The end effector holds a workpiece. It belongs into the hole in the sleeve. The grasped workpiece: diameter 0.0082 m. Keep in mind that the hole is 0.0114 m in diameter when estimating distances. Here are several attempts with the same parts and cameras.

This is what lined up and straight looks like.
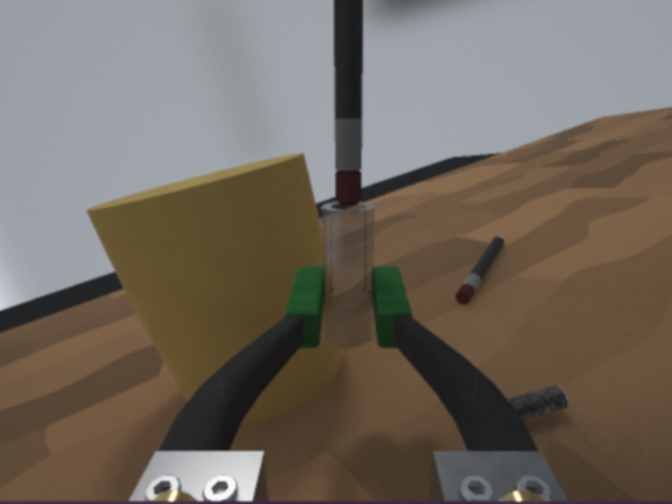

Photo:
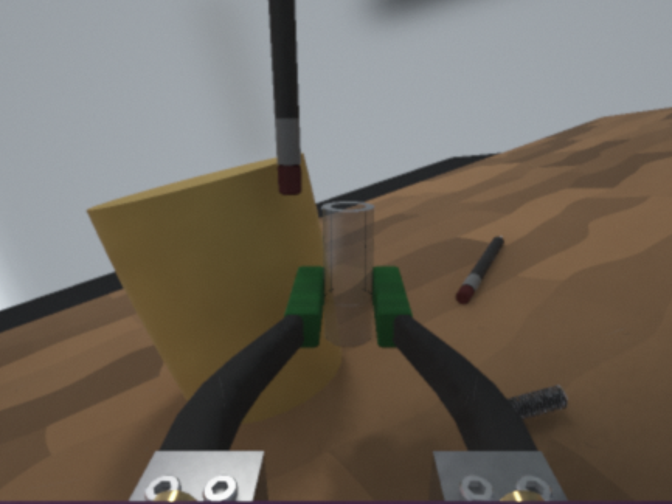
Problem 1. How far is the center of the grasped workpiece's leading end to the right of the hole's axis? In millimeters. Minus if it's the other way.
-19.0

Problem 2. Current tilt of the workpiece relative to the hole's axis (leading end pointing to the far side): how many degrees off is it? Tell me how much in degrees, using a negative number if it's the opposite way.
0

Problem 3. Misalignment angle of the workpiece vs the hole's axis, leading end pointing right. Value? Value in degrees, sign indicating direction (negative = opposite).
0
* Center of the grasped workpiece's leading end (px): x=290, y=194
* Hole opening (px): x=348, y=206
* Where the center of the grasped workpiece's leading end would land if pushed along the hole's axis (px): x=290, y=197
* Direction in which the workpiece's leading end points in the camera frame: [0.00, 0.94, 0.34]
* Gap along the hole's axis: 1.3 mm

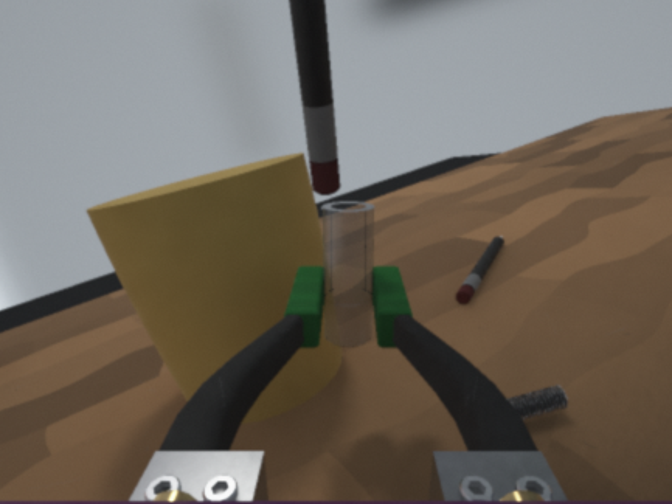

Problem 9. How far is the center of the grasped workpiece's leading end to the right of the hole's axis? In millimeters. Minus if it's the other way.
-6.5

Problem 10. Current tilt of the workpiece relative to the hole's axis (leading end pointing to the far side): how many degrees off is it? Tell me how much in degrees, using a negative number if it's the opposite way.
17

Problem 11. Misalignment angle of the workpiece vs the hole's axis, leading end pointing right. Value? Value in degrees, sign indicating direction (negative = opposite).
4
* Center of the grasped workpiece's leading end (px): x=326, y=190
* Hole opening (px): x=348, y=206
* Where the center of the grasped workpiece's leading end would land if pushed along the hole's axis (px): x=327, y=211
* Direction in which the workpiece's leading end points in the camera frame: [0.06, 0.79, 0.61]
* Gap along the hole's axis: 6.2 mm

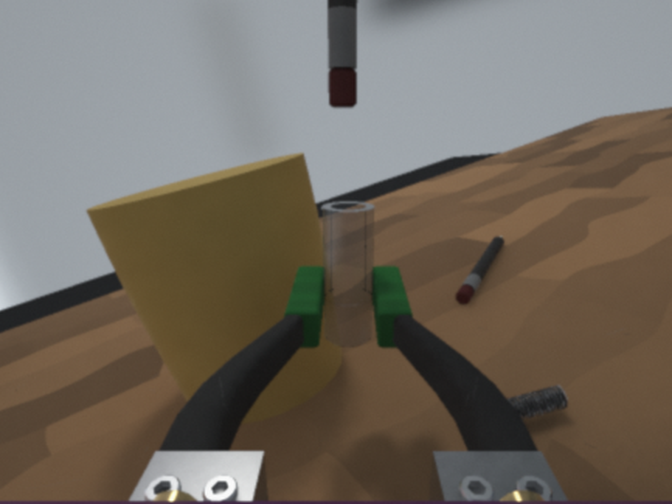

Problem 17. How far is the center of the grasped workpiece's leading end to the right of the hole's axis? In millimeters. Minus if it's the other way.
-1.7

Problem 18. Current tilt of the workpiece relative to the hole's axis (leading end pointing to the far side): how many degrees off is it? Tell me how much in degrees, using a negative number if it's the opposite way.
0

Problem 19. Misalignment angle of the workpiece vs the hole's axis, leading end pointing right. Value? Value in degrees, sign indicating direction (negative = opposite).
0
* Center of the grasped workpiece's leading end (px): x=342, y=107
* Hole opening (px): x=348, y=206
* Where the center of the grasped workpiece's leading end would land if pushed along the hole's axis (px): x=343, y=206
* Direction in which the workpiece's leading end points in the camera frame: [0.00, 0.94, 0.34]
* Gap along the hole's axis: 29.2 mm

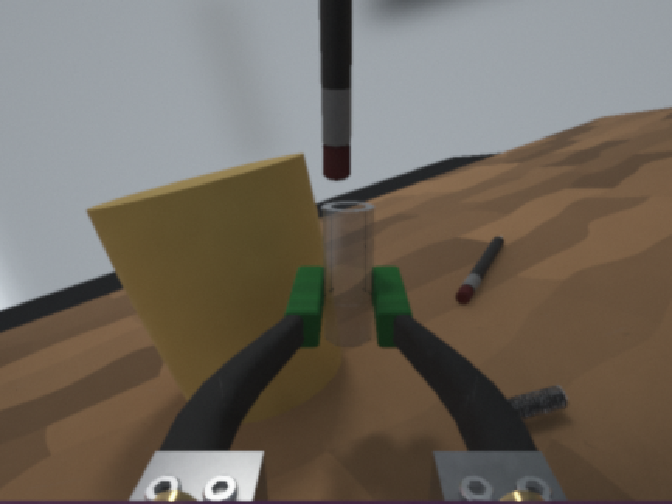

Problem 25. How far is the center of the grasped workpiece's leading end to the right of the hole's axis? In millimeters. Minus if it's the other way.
-3.5

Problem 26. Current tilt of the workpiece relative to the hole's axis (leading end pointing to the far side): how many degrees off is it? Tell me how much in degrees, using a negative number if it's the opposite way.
12

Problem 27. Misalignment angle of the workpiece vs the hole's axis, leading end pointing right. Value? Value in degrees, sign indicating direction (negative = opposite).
0
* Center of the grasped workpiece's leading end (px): x=336, y=177
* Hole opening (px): x=348, y=206
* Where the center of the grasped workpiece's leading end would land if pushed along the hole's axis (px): x=337, y=209
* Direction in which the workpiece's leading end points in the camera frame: [-0.01, 0.85, 0.53]
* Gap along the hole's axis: 9.6 mm

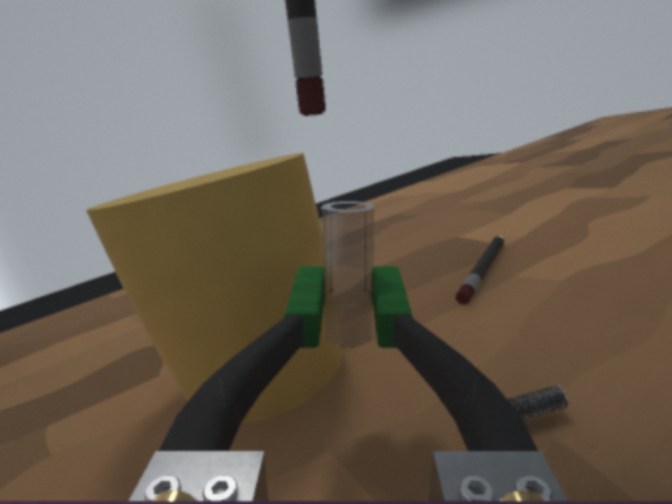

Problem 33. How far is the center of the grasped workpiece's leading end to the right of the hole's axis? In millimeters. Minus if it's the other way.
-10.5

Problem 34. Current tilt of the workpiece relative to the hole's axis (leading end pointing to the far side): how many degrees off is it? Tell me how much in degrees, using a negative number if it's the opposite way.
7

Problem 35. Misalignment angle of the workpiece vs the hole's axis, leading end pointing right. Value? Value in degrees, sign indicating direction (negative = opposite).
5
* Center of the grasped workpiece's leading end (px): x=313, y=114
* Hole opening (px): x=348, y=206
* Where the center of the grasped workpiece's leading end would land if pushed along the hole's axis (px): x=315, y=204
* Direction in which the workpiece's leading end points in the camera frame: [0.08, 0.89, 0.45]
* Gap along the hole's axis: 27.2 mm

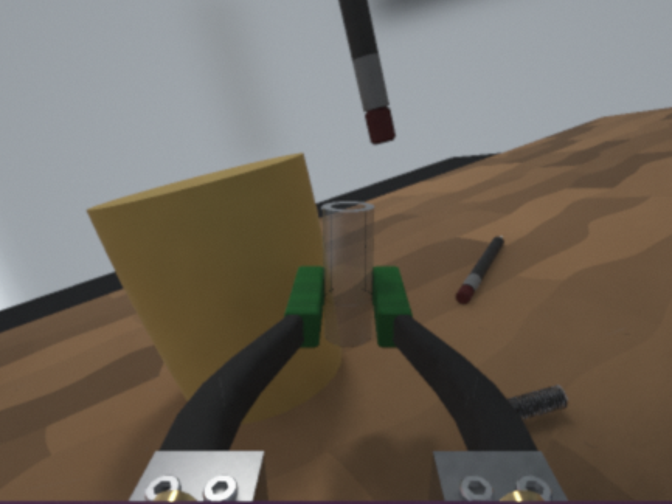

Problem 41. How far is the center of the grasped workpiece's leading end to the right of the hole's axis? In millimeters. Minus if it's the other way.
10.9

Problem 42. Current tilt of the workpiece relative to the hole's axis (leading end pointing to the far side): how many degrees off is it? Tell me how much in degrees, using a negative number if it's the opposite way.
-2

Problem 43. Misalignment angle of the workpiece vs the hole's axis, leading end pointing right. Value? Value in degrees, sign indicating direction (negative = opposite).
14
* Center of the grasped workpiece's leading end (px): x=384, y=142
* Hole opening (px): x=348, y=206
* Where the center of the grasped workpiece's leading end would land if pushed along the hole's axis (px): x=382, y=202
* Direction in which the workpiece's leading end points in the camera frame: [0.25, 0.93, 0.29]
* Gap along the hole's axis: 18.9 mm

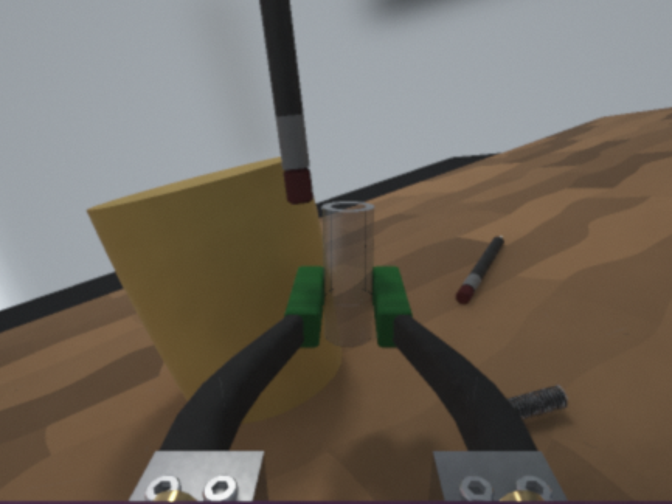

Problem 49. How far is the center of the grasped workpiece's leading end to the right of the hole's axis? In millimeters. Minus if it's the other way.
-14.7

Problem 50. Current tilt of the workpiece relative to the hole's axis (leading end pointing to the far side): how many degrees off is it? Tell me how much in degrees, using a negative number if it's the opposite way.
-2

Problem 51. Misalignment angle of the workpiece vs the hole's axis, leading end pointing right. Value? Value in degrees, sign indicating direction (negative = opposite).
5
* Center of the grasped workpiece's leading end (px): x=300, y=202
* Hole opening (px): x=348, y=206
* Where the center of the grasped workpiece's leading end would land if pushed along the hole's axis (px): x=301, y=209
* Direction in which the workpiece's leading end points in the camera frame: [0.09, 0.95, 0.31]
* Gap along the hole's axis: 2.0 mm
